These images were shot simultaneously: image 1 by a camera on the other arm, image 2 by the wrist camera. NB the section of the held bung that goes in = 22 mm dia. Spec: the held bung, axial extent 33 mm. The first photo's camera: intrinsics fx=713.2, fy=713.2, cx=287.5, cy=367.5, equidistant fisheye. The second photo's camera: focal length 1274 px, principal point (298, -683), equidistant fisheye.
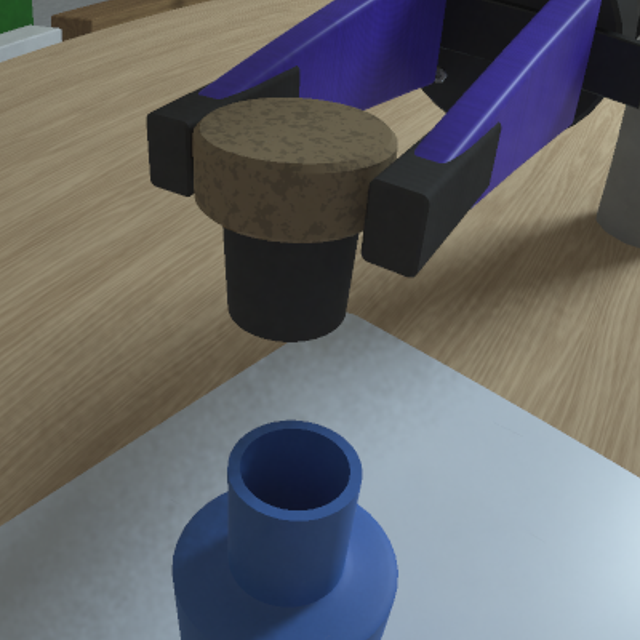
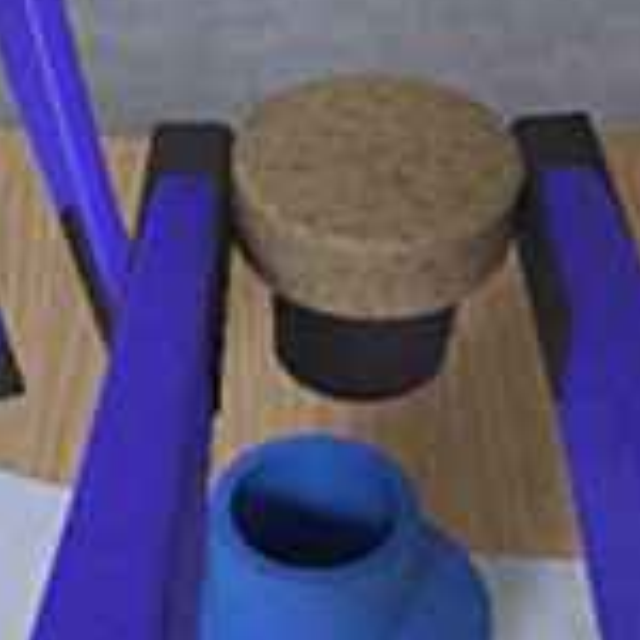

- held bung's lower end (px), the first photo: (287, 306)
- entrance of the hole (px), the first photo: (295, 467)
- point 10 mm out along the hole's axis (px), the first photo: (298, 433)
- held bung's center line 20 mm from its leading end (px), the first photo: (292, 202)
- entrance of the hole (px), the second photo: (314, 506)
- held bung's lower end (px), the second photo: (360, 341)
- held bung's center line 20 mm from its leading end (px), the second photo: (371, 232)
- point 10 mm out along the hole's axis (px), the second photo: (316, 469)
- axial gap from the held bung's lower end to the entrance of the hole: 38.9 mm
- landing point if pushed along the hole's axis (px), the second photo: (347, 505)
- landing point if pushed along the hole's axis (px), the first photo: (276, 459)
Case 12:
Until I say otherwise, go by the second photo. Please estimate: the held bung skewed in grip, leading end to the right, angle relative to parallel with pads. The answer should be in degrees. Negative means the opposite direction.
-2
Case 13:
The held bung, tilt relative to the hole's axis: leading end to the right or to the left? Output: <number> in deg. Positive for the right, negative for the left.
-1
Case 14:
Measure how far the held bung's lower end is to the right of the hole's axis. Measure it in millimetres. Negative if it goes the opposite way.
4.4
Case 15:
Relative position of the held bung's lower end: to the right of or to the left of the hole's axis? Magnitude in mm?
4.4 mm right
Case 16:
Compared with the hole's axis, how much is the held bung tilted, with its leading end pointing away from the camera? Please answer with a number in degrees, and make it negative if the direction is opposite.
0
